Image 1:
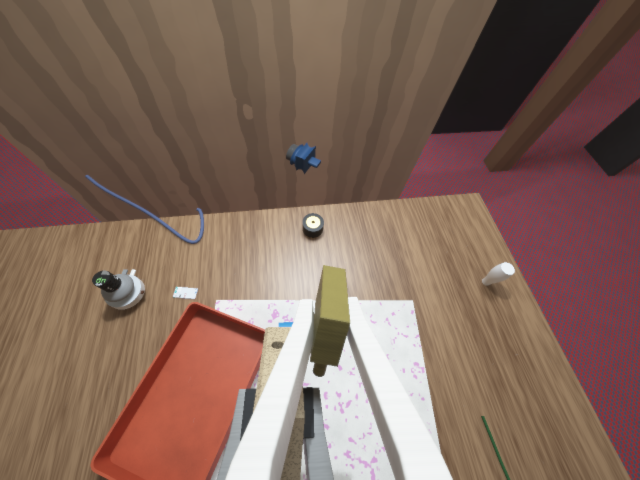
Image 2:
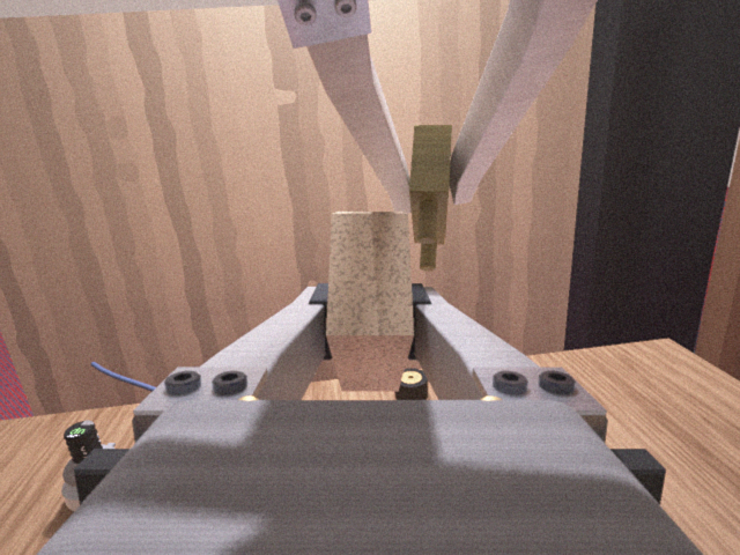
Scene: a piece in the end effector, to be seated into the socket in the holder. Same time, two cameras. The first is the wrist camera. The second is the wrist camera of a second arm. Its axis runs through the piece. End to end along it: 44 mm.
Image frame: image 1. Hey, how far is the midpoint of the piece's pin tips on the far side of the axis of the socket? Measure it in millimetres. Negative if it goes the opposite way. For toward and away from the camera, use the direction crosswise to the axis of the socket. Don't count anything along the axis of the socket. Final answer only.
6.7
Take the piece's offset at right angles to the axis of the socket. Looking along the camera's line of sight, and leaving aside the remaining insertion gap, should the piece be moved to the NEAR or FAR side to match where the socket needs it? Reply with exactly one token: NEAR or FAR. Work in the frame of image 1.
NEAR
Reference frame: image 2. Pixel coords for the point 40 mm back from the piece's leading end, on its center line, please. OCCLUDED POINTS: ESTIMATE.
(432, 169)
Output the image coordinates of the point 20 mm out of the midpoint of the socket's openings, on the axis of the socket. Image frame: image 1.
(277, 331)
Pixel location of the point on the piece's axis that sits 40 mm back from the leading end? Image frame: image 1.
(333, 295)
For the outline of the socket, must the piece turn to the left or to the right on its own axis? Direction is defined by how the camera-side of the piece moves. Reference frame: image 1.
Right
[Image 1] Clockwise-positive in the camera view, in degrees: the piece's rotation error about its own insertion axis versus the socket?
7°
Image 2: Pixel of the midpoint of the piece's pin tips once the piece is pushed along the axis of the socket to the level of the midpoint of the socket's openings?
(427, 266)
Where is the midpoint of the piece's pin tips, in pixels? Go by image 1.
(319, 349)
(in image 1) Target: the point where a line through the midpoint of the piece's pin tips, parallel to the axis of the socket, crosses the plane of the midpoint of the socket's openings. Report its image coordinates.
(319, 356)
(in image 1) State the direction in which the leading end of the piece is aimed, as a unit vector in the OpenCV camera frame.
[-0.18, 0.90, 0.39]
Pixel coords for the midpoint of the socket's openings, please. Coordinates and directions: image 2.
(363, 260)
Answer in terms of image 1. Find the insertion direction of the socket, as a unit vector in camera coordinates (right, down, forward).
[-0.07, 0.97, 0.25]
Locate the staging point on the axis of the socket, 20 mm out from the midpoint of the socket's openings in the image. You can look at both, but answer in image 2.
(363, 217)
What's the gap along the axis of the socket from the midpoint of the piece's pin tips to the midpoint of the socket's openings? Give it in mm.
4.5 mm
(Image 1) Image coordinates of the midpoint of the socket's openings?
(276, 362)
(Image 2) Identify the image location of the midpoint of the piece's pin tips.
(426, 256)
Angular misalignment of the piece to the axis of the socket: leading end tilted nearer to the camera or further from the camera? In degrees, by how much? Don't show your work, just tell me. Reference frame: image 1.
Further, 9 deg
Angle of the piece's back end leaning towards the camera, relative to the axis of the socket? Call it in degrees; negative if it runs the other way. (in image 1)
9
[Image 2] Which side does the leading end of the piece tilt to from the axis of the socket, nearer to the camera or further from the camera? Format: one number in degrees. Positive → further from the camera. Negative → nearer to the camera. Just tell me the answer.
9
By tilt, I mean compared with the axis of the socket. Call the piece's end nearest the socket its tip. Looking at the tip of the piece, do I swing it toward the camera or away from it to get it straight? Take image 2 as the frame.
Toward
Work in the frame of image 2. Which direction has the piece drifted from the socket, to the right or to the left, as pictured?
It has drifted to the right.
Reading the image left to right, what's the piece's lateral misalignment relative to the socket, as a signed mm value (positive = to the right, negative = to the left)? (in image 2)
+25.2 mm
